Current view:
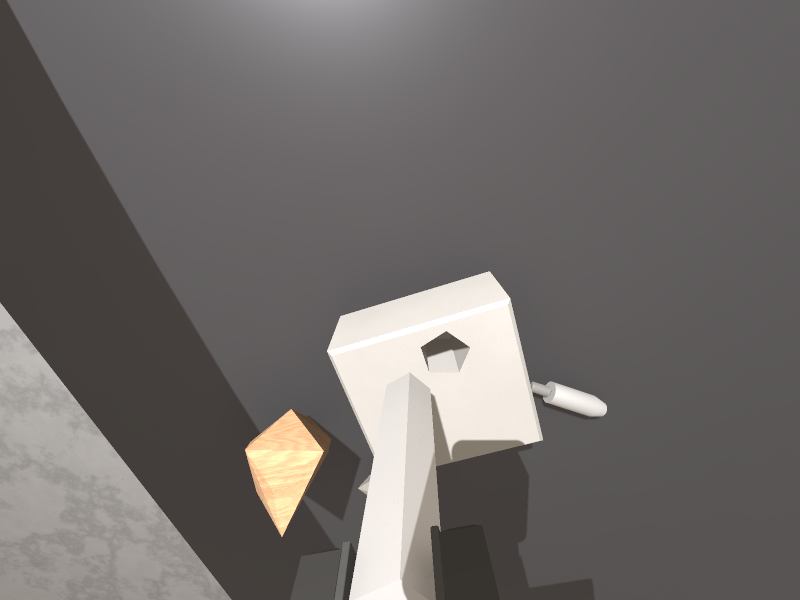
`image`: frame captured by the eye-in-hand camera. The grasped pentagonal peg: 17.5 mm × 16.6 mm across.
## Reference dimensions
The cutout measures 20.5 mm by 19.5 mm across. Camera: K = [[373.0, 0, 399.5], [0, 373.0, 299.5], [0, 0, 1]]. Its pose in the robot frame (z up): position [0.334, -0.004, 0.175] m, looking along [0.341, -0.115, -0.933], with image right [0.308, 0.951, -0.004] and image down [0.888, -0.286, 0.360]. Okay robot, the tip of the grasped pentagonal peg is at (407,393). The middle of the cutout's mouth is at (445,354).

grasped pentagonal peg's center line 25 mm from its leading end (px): (405,429)
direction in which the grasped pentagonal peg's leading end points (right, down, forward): [0.05, -0.24, 0.97]
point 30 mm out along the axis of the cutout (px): (454,398)
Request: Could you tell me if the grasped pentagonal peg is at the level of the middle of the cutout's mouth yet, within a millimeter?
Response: no
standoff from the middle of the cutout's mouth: 11.0 mm
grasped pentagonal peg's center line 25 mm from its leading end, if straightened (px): (408,437)
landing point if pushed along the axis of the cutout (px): (407,378)
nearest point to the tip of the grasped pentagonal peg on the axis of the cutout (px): (448,368)
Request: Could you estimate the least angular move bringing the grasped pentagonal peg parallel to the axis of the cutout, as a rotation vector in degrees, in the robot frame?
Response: [0, 8, 0]
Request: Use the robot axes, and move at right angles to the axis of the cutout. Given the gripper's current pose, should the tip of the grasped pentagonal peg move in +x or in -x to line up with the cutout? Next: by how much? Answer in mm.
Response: 6.2 mm -x
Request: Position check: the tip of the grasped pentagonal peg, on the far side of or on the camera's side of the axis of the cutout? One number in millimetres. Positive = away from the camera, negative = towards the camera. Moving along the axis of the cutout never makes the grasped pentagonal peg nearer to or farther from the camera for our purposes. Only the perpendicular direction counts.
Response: 9.5
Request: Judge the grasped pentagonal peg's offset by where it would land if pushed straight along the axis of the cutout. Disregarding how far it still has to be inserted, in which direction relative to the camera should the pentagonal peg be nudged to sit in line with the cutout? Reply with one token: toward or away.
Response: toward
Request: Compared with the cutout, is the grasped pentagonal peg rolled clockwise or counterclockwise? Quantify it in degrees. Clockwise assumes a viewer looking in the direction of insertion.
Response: 3.9° clockwise
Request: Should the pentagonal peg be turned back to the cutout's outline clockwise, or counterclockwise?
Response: counterclockwise
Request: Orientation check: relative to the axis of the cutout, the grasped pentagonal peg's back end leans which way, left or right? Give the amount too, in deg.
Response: 1.4° left
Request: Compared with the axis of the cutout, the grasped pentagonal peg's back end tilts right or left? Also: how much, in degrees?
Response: 1.4° left
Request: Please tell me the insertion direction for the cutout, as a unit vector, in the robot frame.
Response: [0.00, 0.00, -1.00]
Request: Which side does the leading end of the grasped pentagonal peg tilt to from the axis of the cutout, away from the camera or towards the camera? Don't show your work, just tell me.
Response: away
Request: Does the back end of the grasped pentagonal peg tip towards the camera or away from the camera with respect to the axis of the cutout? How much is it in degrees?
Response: 7.5° towards
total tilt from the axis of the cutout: 7.7°
